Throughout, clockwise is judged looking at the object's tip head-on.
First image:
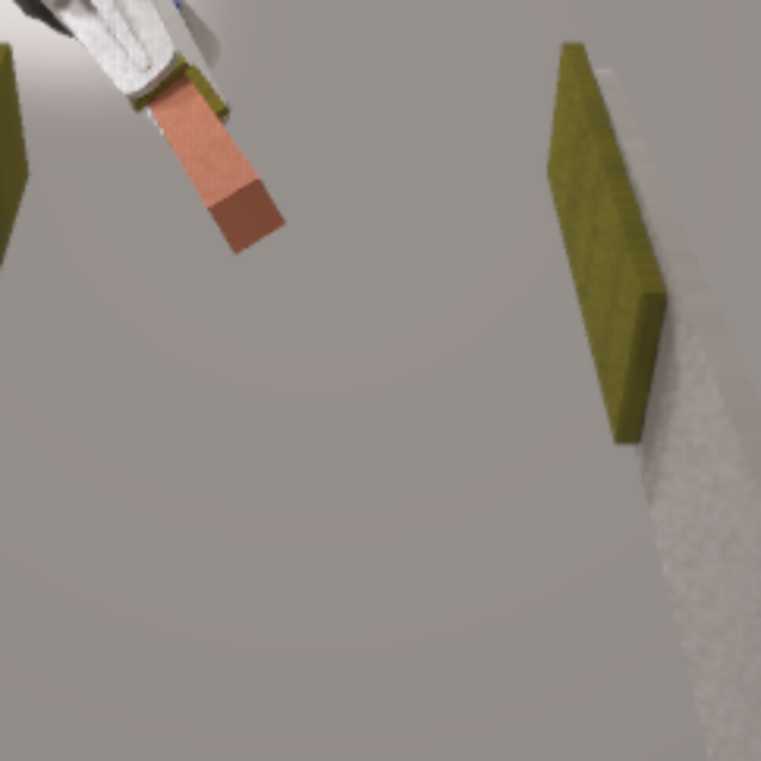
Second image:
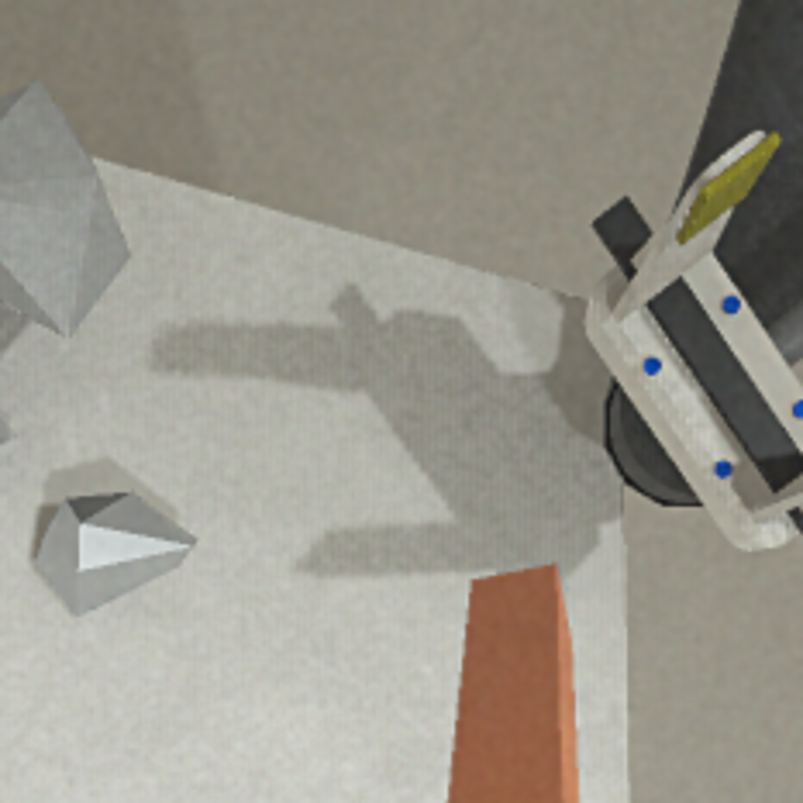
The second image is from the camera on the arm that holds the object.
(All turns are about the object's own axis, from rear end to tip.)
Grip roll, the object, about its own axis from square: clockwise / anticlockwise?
clockwise
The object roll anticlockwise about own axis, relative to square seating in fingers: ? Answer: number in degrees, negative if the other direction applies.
-11
